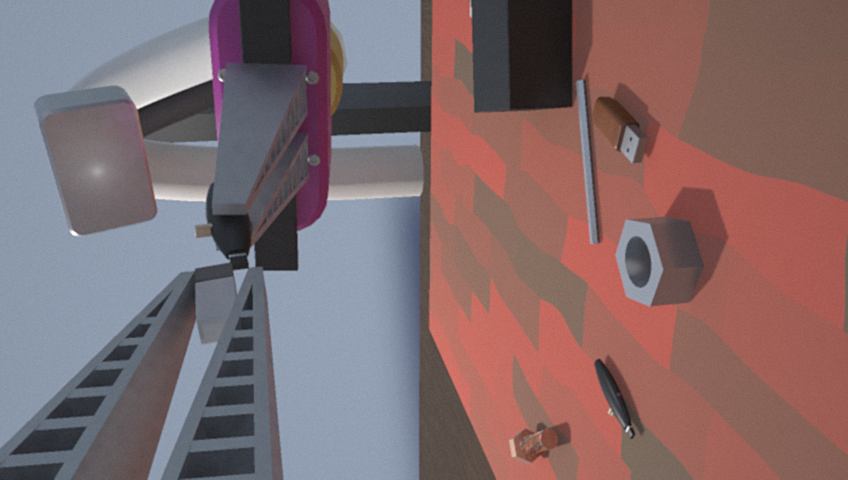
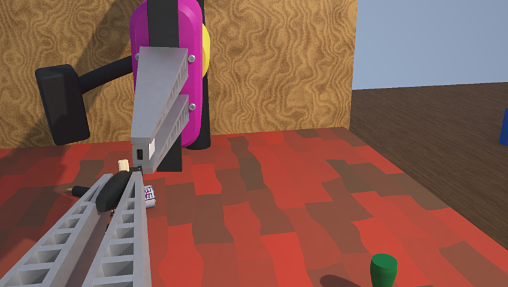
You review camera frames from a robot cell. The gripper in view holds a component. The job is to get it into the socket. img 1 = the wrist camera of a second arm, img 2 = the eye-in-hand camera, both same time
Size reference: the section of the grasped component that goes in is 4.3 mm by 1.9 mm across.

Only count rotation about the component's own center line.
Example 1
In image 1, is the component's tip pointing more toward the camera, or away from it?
Toward
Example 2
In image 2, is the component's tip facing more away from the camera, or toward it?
Away
